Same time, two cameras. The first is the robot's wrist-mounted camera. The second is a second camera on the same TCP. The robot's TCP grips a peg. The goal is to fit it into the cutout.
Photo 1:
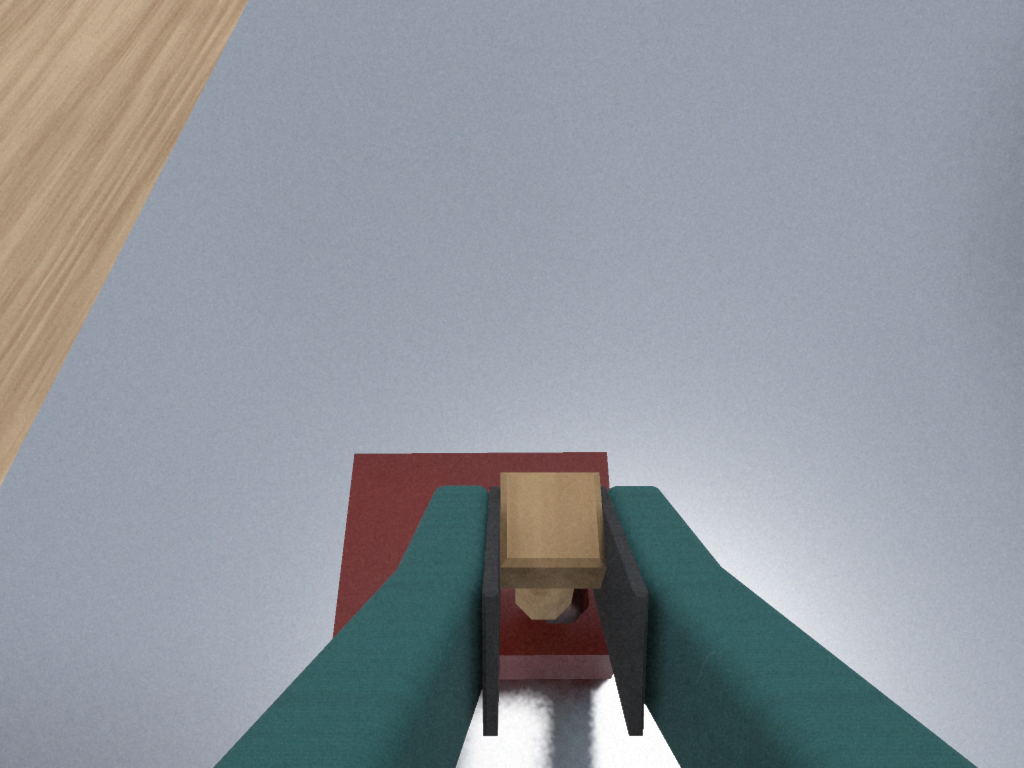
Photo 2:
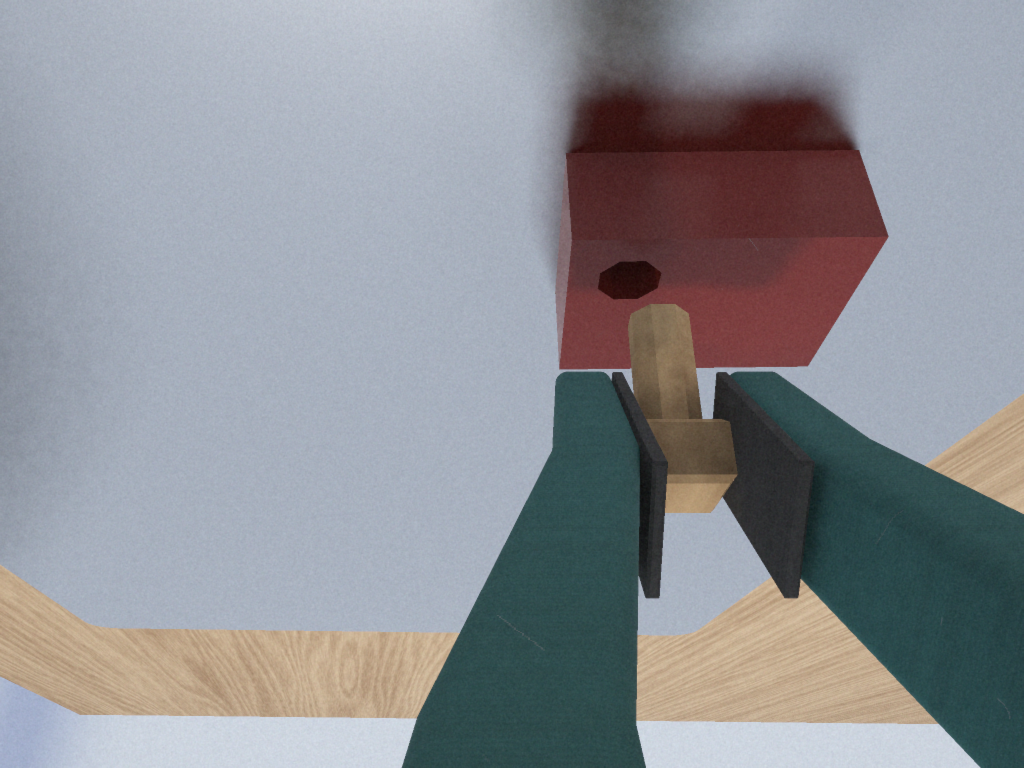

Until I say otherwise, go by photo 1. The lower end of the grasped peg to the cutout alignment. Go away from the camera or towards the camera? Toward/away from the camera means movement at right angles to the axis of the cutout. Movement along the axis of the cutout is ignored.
Away

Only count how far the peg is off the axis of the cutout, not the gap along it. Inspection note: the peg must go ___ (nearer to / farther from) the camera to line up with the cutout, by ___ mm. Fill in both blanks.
Farther from, 3.4 mm

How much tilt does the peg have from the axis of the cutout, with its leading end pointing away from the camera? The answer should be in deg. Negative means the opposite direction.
-2

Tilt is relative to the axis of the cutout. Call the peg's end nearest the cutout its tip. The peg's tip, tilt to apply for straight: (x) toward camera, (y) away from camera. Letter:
y

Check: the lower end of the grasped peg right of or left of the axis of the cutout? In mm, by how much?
Left, 3.1 mm

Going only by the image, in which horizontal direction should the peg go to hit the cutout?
Rightward
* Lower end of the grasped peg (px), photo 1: [543, 592]
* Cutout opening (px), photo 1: [559, 594]
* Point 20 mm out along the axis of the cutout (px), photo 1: [565, 558]
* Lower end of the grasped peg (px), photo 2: [657, 320]
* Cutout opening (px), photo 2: [629, 280]
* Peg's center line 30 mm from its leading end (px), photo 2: [675, 484]
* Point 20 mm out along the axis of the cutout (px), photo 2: [639, 374]
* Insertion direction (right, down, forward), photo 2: [-0.01, -0.86, 0.51]
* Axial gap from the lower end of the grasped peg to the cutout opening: 10.9 mm
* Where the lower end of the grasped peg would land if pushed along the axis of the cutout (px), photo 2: [651, 270]
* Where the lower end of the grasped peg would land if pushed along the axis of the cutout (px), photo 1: [541, 609]
